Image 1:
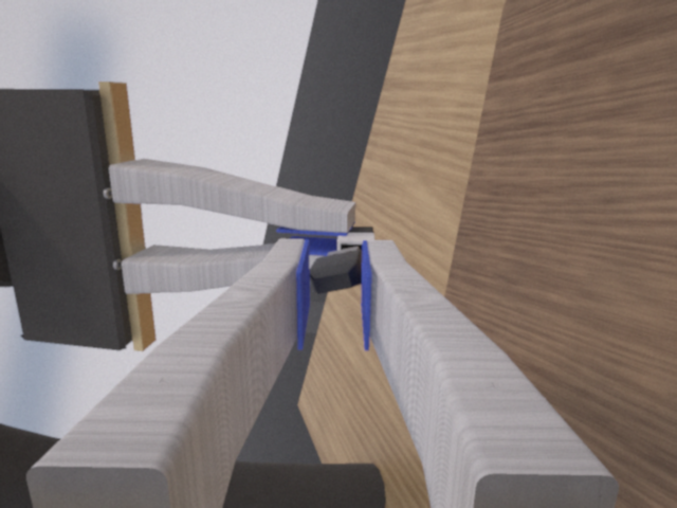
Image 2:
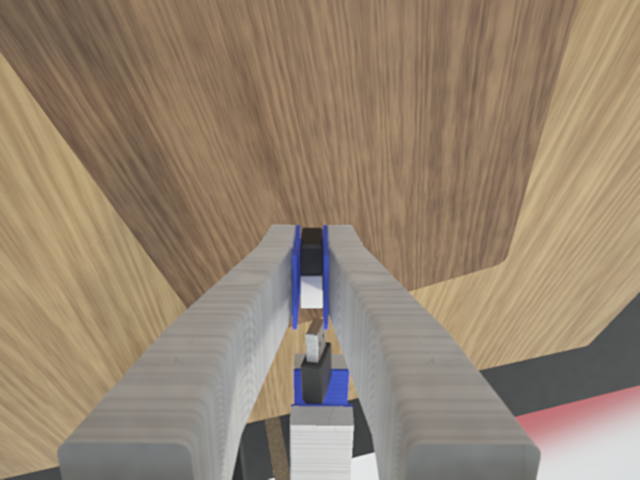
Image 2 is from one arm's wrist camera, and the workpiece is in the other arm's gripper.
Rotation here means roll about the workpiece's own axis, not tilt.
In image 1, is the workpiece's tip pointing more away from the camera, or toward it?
away
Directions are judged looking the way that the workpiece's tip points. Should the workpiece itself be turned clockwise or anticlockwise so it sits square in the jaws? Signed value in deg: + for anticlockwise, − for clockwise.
-14
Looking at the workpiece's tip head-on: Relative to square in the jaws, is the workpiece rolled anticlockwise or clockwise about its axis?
clockwise
